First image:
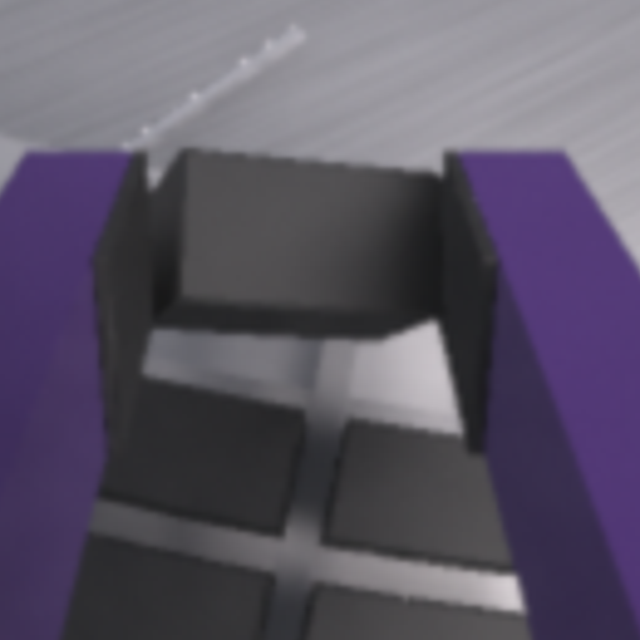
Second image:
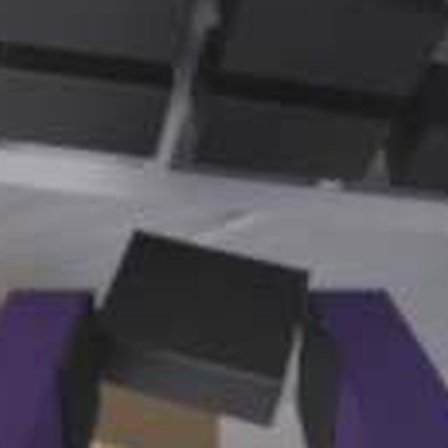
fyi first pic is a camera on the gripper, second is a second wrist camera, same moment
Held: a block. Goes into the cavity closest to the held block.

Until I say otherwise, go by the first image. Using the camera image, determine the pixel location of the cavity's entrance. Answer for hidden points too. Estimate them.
(223, 313)

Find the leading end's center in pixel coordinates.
(264, 270)

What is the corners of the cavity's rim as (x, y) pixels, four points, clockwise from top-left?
(136, 238), (336, 277), (314, 390), (108, 347)

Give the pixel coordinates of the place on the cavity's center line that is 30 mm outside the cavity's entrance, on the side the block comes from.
(209, 259)

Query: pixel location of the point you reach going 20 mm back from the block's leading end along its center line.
(310, 238)

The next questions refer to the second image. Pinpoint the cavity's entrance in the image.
(253, 153)

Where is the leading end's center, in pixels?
(220, 276)

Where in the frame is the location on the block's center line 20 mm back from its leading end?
(188, 371)

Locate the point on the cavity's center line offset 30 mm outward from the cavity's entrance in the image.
(259, 283)

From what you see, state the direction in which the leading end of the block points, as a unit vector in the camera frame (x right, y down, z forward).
[0.28, -0.70, 0.66]

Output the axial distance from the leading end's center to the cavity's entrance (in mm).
29.3 mm

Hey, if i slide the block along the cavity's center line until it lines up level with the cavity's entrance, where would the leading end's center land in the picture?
(218, 149)

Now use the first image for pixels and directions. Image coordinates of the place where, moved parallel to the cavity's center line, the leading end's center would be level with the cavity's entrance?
(269, 322)

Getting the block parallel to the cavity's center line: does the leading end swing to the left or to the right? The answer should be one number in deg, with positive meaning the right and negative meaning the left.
16.6

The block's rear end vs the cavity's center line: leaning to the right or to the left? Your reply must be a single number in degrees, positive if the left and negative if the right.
-16.6

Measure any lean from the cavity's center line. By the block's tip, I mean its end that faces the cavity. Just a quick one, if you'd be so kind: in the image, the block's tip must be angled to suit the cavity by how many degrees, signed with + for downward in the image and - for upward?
+4.3°

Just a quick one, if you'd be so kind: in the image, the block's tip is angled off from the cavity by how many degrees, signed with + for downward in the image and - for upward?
-4.3°

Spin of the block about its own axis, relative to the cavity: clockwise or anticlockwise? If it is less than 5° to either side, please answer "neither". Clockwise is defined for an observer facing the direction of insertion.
anticlockwise

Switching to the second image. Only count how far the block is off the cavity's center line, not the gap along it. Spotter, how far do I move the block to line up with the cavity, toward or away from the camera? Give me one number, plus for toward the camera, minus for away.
-1.7 mm

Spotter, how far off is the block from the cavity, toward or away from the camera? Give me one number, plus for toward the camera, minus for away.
+1.7 mm
